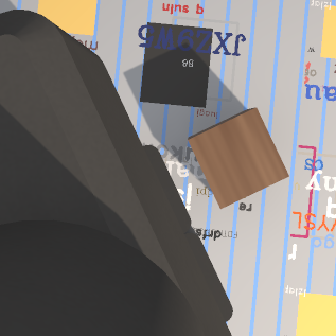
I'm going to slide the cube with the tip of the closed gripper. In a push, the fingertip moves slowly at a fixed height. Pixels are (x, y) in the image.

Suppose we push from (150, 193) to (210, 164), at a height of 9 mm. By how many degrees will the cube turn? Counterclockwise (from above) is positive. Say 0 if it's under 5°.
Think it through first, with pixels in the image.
In the image, it goes mostly right.
The center of mass is at (234, 155).
The push's line passes through the center of mass.
Pushing right, through the center of mass, slides it with almost no turn.
Answer: 0
